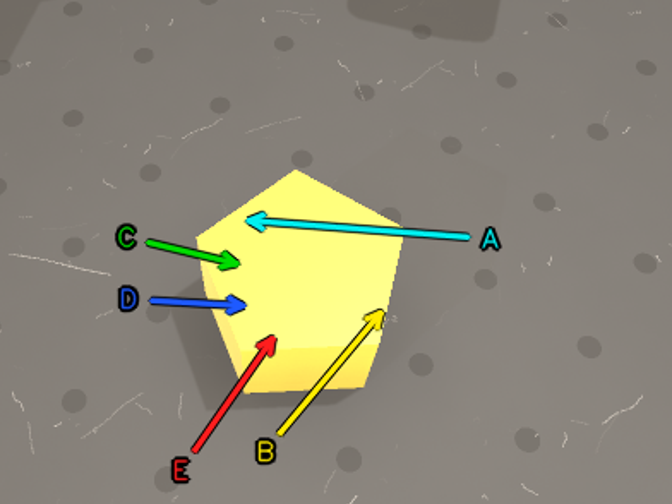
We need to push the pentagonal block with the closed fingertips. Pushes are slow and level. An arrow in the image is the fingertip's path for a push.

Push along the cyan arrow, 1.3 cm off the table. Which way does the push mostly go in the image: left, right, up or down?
left

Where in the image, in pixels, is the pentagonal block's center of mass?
(300, 291)

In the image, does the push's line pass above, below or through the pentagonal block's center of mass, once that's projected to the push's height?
Above it

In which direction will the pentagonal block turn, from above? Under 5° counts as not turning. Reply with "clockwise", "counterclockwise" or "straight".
counterclockwise
